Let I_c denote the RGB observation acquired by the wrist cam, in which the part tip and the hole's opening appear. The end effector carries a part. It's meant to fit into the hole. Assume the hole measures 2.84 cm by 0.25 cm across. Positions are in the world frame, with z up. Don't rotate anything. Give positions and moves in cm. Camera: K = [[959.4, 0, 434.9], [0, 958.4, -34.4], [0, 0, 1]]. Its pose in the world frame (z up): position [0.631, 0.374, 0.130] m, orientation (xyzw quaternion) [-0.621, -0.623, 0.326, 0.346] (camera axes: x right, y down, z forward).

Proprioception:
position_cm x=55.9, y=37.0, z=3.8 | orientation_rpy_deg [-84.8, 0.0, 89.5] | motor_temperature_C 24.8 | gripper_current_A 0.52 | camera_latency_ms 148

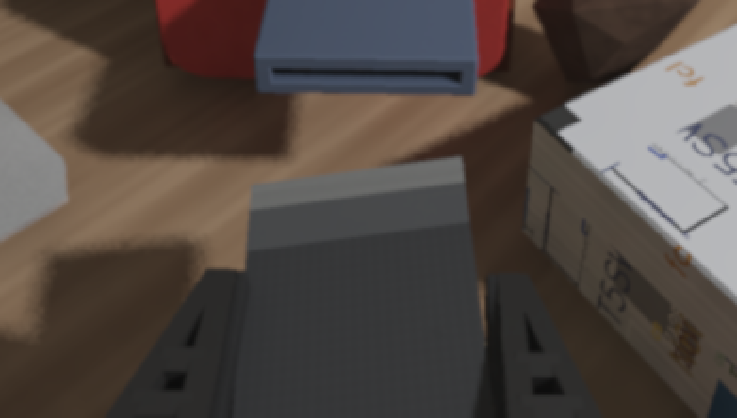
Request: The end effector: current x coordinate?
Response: 55.9 cm
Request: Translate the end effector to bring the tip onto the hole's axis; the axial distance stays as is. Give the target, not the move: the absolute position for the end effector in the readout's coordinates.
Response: x=55.9, y=37.0, z=3.4
